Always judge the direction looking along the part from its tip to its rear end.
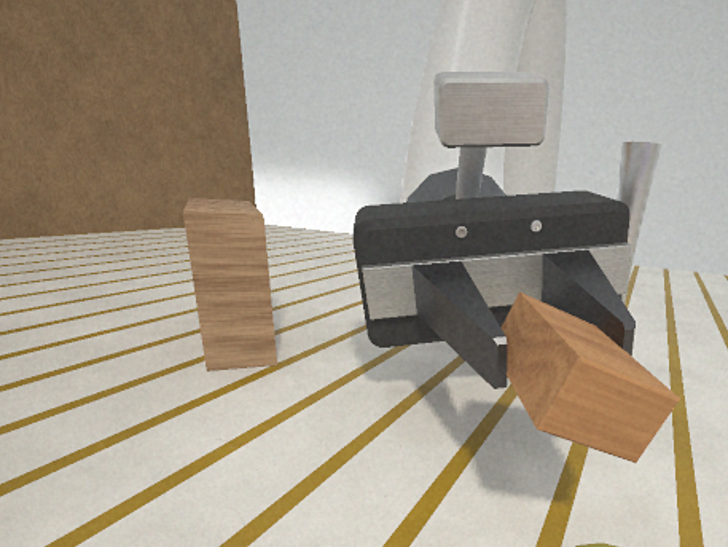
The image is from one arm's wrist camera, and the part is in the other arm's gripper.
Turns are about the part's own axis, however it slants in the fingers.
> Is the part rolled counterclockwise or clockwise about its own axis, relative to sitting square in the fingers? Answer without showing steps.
Clockwise
